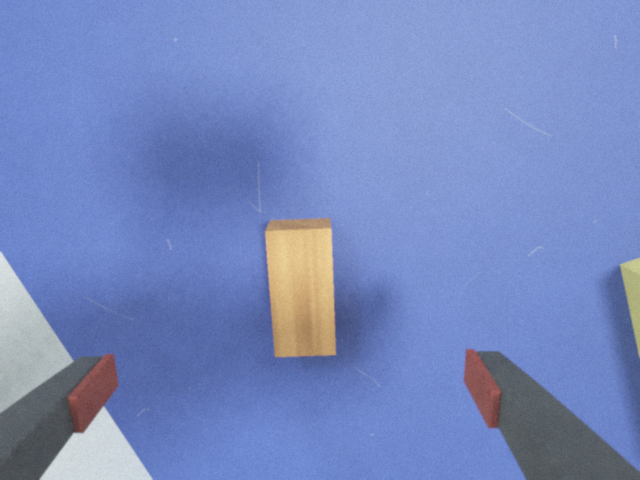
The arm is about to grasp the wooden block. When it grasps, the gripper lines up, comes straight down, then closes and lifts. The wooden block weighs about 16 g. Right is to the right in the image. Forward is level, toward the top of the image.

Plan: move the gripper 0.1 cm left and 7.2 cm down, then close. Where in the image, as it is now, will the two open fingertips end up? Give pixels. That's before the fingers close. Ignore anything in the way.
[186, 279] and [413, 275]

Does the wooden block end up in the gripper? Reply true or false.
true
